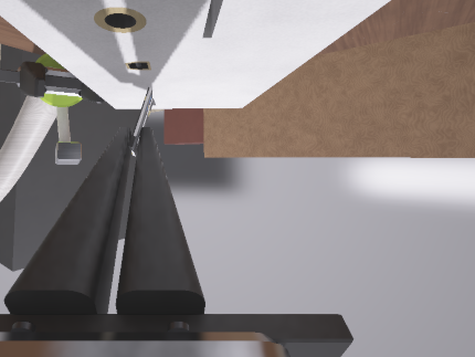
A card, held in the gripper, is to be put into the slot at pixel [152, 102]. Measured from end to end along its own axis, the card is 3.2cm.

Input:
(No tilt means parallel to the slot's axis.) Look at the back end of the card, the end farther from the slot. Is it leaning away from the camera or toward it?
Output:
Toward it

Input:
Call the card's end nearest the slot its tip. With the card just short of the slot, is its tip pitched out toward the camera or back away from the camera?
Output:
Back away from the camera

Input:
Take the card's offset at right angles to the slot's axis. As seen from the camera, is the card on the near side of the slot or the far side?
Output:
near

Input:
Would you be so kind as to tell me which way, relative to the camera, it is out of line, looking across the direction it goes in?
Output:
Toward the camera

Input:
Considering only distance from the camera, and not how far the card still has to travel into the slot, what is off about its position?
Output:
It is too close to the camera

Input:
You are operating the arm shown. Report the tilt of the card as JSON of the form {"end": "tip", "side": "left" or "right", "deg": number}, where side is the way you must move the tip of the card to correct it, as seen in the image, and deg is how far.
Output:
{"end": "tip", "side": "left", "deg": 17.1}

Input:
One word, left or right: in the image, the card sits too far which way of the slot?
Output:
left

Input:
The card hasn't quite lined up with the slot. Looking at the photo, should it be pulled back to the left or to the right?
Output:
It should be pulled back to the right.

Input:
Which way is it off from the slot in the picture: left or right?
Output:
Left
